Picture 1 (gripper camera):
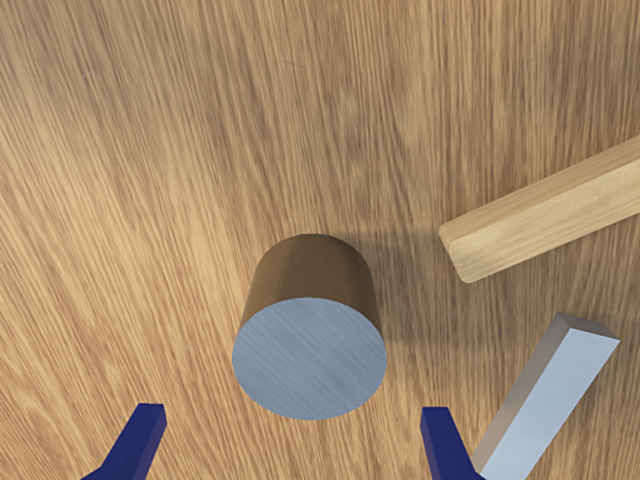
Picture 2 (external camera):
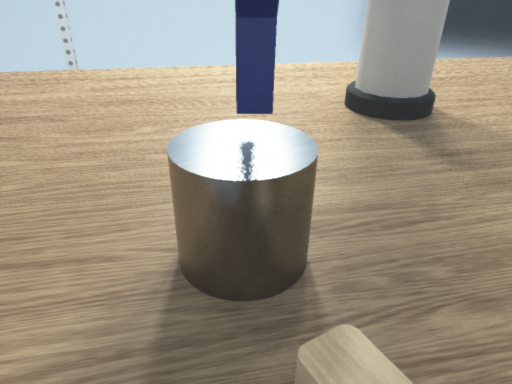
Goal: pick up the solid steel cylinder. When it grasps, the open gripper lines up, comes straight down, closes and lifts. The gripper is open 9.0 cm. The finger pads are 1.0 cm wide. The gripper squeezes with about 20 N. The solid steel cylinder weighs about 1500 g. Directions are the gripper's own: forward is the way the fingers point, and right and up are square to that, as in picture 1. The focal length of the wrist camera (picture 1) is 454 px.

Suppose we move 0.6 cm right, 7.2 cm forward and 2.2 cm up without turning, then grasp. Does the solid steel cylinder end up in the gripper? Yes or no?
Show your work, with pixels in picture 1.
Open fingertips: [220, 263] and [410, 265]
Their height above the table: 1.9 cm
Way in: clear.
The fingers overlap it by 4.1 cm from their tips.
They meet a corner or a slope.
That's too steep for friction to hold.
Answer: No

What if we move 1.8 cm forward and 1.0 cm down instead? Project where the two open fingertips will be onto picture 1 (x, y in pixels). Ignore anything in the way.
[183, 398] and [409, 400]

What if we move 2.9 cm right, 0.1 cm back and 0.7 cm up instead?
[245, 402] and [506, 405]

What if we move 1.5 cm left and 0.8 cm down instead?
[128, 430] and [377, 433]

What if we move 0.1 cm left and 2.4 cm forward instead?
[182, 368] and [407, 370]

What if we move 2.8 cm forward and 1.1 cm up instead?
[184, 339] and [410, 341]
